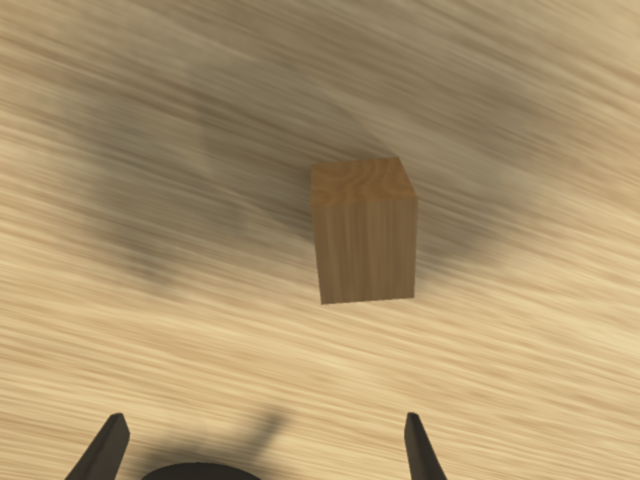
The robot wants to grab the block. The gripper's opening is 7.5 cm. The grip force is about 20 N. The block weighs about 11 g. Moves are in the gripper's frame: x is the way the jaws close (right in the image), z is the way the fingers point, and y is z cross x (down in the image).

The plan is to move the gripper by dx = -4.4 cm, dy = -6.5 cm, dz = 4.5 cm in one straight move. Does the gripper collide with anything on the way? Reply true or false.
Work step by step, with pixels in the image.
Path of the gripper's tip: (266, 423) to (109, 133)
Height above the table: 4.1 cm to -0.4 cm
After 3.4 cm, a finger hits the block at (348, 301).
Answer: true

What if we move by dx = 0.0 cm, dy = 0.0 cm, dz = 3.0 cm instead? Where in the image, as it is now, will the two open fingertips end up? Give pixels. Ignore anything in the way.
(161, 342) and (389, 342)

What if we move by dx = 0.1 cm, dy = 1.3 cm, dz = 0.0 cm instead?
(141, 451) and (404, 451)
